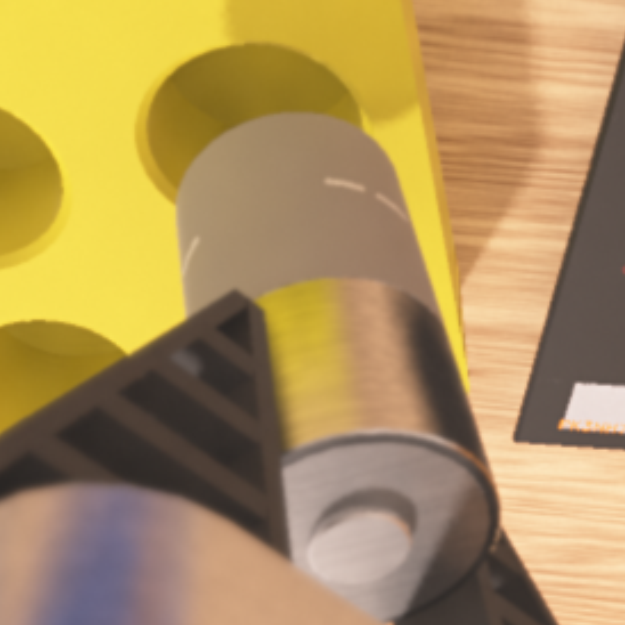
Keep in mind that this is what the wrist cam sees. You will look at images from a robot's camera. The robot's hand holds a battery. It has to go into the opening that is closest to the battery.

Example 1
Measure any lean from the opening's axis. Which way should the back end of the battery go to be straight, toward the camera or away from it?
Away from the camera, by 4°.
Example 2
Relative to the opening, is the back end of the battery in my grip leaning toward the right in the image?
Yes
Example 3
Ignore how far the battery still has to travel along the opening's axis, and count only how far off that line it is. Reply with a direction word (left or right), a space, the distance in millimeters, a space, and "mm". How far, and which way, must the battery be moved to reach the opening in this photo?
left 4.4 mm
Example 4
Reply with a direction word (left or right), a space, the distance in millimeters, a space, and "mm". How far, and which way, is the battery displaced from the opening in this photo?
right 4.4 mm
